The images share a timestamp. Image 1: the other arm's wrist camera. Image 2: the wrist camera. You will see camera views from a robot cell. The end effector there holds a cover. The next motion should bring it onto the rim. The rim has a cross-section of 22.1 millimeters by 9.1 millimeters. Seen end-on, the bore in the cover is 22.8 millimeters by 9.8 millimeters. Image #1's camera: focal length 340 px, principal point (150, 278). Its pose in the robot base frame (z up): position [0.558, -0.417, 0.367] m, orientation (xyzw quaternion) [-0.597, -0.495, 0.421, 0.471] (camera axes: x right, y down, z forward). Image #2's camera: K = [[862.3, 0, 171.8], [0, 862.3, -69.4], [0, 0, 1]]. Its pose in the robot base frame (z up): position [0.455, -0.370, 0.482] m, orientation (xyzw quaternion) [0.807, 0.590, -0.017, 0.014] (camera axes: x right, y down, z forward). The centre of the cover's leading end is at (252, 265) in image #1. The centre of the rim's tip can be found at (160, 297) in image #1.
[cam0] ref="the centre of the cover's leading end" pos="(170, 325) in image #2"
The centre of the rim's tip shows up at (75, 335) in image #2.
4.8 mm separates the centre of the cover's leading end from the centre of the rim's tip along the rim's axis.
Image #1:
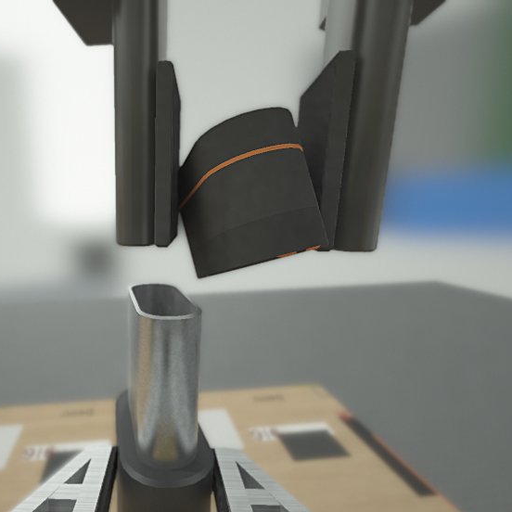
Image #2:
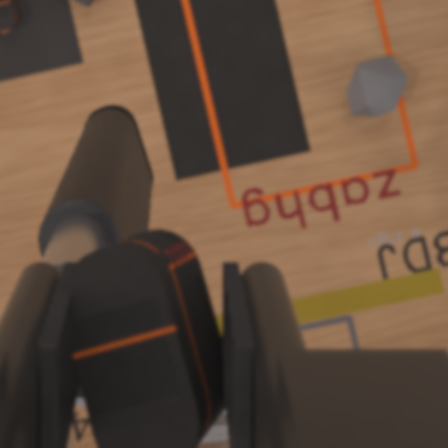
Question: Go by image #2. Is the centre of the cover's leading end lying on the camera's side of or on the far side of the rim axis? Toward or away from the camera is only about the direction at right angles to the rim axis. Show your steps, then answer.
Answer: Image #2: leading end at (170, 325), rim at (75, 335)
Image #1: leading end at (252, 265), rim at (160, 297)
Let g be the gap along the axis, d the offset away from image #2's camera, and s the offset to the right in image #2
s ≈ 13.7 mm
In image #2 it looks -4.1 mm out along the axis: 0.43 g + 0.9 d - 0.1 s = -4.1
In image #1 it looks 5.2 mm out along the axis: 0.97 g - 0.25 d - 0.06 s = 5.2
Solving: g = 4.8 mm, d = -5.3 mm
Final answer: Camera's side
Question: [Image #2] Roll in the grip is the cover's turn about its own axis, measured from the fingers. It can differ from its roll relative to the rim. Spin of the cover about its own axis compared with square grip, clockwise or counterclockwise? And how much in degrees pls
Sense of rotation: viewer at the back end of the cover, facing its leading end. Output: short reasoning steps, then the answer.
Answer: Across its leading end, its midline runs from (144, 231) to (198, 426)
Square in the fingers, that would run from (170, 227) to (170, 428)
So it's rolled about 17° counterclockwise
Final answer: Counterclockwise, 17°
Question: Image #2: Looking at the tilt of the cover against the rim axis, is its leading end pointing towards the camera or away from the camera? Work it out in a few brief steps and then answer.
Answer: Leading end at (170, 325)
10 mm back along its center line: (148, 342)
If it were straight, that would be at (170, 360)
The difference has a component of 12.4 px towards the camera
At about 7.51 px/mm, that's 12.4 / 7.51 = 1.7 mm
Its back end leans asin(1.7 / 10) = 10° that way, so its leading end points away from the camera
Final answer: Away
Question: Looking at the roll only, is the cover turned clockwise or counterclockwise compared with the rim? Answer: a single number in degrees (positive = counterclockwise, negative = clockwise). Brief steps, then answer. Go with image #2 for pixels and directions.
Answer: Across its leading end, its midline runs from (144, 231) to (198, 426)
Matched to the rim, that would run from (146, 230) to (196, 427)
So it's rolled about 1° counterclockwise
Final answer: 1
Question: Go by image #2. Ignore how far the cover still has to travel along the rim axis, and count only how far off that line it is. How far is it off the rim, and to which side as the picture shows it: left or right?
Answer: 13.7 mm to the right
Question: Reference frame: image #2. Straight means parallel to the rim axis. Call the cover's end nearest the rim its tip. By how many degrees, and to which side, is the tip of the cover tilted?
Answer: 18° to the right
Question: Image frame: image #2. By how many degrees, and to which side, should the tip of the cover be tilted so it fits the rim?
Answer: 18° to the left
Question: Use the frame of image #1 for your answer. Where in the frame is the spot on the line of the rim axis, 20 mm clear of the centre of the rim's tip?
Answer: (162, 164)
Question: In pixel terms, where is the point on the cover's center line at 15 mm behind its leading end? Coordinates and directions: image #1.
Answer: (228, 175)
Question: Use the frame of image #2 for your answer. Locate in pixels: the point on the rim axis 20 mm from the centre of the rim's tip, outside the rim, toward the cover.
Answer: (58, 409)
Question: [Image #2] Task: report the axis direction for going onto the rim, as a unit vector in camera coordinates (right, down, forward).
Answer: [0.00, 0.00, 1.00]
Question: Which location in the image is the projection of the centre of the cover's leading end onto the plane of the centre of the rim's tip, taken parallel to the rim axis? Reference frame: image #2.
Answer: (170, 311)
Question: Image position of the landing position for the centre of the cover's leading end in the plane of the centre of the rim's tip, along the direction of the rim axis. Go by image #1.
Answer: (250, 295)
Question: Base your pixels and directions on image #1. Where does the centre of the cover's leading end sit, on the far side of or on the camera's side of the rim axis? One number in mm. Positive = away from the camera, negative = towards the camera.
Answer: 3.9
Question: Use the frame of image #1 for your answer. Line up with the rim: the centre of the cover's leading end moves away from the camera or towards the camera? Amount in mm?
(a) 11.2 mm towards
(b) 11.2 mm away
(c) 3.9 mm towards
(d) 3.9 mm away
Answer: c
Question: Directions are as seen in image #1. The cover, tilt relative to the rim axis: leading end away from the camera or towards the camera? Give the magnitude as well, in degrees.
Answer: Towards, 12°
